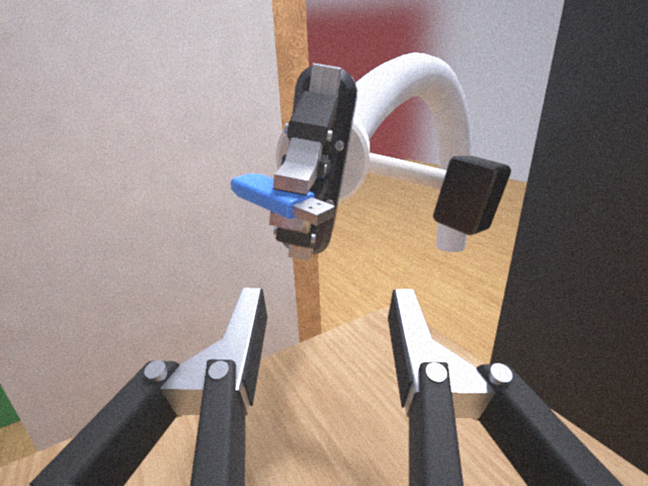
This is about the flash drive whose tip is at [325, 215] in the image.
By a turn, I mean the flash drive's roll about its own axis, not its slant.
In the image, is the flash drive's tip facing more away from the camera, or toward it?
toward

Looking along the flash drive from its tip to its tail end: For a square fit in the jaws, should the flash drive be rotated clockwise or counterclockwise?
clockwise
